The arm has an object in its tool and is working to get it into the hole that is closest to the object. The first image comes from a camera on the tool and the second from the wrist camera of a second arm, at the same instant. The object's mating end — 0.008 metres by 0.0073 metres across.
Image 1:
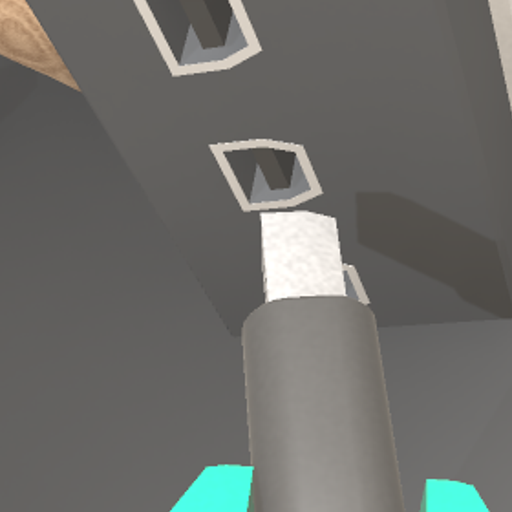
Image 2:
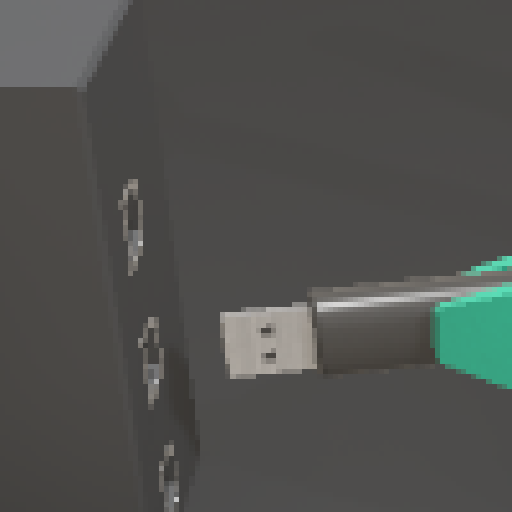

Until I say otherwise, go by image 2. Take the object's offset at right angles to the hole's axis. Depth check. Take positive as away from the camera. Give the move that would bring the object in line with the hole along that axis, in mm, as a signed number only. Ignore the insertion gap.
-3.9
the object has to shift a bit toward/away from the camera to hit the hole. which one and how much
toward, 3.9 mm
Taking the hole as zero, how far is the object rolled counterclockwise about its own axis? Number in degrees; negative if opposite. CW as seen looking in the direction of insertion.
-18
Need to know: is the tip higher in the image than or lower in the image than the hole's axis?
higher
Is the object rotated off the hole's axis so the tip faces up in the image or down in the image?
down
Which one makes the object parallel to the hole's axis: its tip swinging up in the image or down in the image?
up
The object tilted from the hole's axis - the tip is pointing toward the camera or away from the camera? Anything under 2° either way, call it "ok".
toward
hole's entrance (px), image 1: (269, 174)
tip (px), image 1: (298, 237)
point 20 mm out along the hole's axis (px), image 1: (239, 331)
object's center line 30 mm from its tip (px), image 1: (327, 497)
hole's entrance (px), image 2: (152, 358)
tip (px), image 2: (223, 343)
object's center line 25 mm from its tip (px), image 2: (406, 323)
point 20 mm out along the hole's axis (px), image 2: (302, 359)
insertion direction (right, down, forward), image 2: [-1.00, 0.00, -0.03]
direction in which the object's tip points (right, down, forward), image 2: [-0.97, 0.14, -0.21]
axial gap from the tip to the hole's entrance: 8.9 mm
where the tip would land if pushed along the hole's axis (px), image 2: (158, 343)
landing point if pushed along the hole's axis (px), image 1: (309, 171)
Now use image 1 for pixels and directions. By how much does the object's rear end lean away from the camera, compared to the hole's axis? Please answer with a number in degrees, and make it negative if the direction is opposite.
-6
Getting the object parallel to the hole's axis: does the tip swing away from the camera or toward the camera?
toward
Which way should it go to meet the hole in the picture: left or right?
Left
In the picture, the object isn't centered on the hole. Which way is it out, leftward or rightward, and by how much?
Rightward, 4.0 mm
